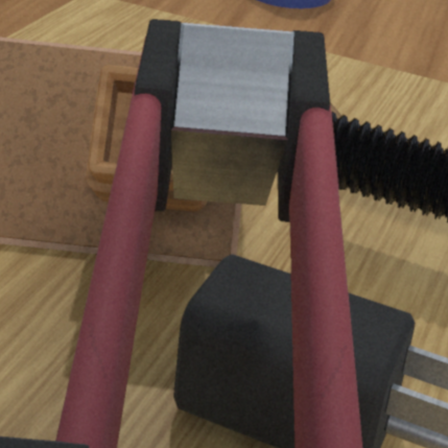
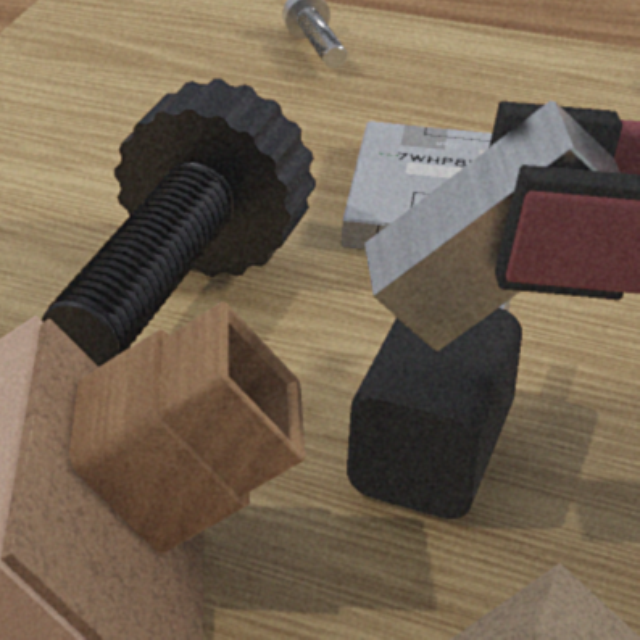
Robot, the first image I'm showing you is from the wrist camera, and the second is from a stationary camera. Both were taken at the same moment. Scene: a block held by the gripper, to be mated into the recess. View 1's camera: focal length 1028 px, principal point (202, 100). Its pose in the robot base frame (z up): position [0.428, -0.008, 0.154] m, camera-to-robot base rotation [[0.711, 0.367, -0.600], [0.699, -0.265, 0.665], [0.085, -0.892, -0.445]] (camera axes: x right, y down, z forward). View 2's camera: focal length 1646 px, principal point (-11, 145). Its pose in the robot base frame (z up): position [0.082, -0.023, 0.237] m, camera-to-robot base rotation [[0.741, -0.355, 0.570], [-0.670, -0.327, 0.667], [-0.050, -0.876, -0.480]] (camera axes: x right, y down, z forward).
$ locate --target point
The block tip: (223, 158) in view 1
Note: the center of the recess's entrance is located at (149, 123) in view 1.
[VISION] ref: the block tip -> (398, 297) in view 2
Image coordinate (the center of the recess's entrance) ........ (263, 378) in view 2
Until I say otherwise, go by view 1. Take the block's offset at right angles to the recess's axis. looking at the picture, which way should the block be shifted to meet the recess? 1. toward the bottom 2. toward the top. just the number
2
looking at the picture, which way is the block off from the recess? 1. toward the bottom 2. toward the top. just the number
1
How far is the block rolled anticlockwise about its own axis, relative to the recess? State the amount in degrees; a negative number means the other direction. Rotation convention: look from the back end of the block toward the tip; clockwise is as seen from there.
1
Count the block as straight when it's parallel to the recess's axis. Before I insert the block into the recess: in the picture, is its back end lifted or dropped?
Lifted
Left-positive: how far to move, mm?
15.9 mm
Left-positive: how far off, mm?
-15.9 mm
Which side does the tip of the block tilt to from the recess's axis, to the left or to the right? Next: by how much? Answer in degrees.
Left, 1°
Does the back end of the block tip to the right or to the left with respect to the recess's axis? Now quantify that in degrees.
Right, 1°
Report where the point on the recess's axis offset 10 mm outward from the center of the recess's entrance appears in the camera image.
(147, 114)
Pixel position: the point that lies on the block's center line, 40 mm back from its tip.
(231, 92)
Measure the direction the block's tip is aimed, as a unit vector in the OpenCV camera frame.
[-0.02, 0.32, 0.95]
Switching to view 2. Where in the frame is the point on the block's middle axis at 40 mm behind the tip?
(566, 173)
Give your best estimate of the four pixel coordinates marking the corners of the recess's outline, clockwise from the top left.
(232, 317), (292, 380), (296, 442), (232, 376)
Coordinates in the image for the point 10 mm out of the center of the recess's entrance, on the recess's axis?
(306, 352)
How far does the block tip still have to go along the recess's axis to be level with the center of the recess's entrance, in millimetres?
25.1 mm
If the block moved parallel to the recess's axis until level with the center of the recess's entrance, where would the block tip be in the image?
(294, 360)
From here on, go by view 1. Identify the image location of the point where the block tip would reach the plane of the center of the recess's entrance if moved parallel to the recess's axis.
(220, 177)
